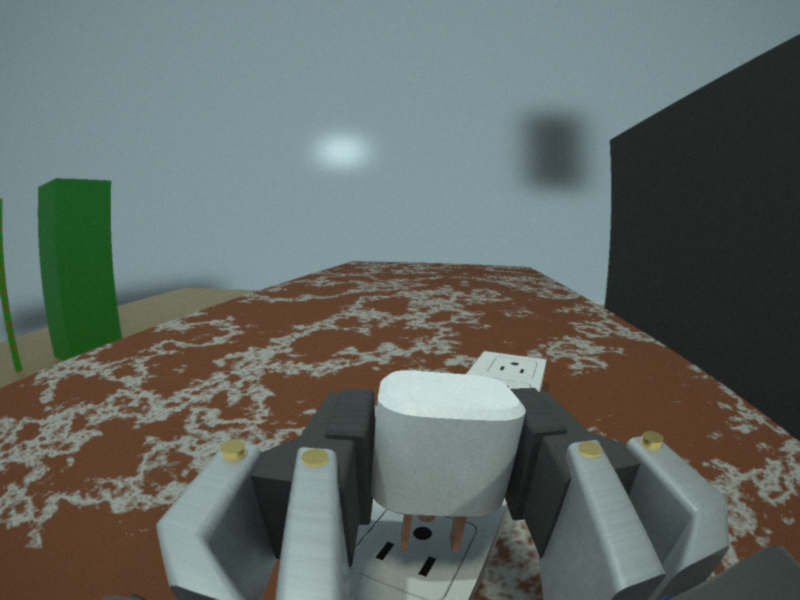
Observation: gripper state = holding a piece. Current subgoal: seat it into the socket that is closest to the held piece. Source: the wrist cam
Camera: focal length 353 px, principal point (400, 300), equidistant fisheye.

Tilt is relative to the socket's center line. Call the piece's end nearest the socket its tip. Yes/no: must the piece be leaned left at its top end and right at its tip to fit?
yes
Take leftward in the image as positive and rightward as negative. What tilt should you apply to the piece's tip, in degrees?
-4°
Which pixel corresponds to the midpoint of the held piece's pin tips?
(427, 531)
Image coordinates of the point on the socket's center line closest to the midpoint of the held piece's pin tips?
(414, 529)
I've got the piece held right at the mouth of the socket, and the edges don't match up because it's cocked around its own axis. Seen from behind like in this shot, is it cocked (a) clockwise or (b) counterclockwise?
b
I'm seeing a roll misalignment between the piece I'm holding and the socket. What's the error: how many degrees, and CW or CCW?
26° CCW
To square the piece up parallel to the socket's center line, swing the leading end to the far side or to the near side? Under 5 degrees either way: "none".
Far side
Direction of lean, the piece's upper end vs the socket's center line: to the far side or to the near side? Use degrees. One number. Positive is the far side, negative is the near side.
+6
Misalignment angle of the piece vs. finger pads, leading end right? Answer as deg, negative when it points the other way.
-5
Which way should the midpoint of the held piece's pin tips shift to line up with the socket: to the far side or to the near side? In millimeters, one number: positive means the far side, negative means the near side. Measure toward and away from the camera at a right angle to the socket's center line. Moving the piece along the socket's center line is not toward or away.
+0.4
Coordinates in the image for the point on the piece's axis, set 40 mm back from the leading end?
(450, 397)
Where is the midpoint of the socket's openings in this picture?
(414, 546)
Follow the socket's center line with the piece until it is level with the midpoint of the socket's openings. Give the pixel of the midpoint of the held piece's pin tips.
(426, 548)
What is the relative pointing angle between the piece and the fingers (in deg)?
96 degrees
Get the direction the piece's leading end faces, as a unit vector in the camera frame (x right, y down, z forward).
[-0.09, 0.99, 0.09]
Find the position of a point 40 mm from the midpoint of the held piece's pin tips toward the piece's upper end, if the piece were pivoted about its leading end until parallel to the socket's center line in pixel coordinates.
(436, 405)
